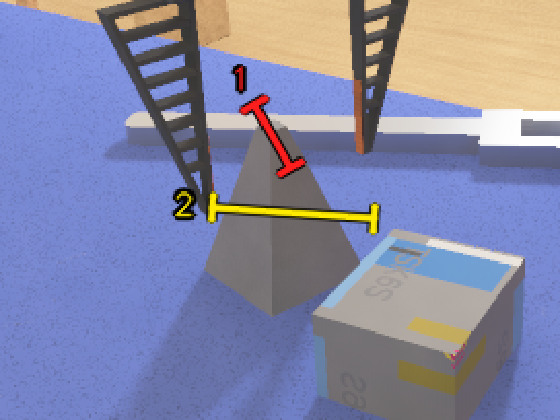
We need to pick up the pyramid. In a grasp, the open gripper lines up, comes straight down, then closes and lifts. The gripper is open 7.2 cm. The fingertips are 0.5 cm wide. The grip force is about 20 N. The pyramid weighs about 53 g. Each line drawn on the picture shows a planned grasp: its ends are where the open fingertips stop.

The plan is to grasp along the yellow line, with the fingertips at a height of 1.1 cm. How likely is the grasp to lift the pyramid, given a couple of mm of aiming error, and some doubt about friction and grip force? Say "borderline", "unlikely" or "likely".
unlikely
